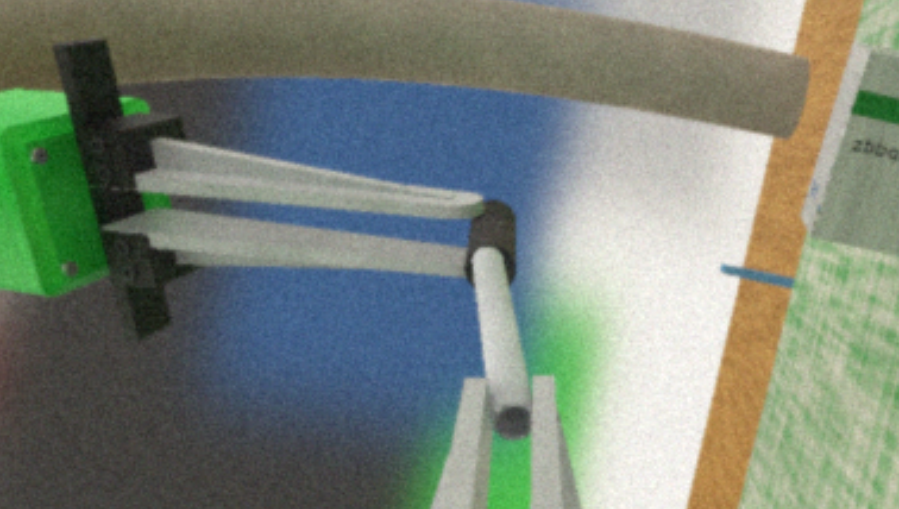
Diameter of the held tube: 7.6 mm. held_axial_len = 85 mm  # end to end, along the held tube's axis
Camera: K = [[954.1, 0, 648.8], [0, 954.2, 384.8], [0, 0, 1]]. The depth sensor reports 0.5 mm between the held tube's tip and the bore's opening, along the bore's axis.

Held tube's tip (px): (487, 261)
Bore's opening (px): (490, 269)
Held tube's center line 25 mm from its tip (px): (493, 297)
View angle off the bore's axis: 20°
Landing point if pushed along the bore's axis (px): (487, 260)
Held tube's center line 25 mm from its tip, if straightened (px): (484, 297)
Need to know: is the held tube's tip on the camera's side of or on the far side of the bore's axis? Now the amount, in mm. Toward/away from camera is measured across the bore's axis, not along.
2.2 mm to the camera's side
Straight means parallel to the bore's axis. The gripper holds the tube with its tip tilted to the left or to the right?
The tip is tilted to the left.
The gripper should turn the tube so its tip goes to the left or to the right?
So the tip goes to the right.
